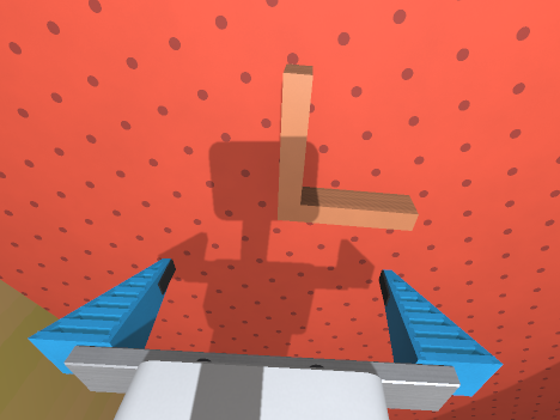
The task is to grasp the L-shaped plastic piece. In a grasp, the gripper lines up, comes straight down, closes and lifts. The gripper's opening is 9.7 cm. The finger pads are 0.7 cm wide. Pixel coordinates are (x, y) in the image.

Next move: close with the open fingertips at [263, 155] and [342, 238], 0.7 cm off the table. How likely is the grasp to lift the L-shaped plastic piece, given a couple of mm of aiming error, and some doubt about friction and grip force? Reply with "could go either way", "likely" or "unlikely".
unlikely
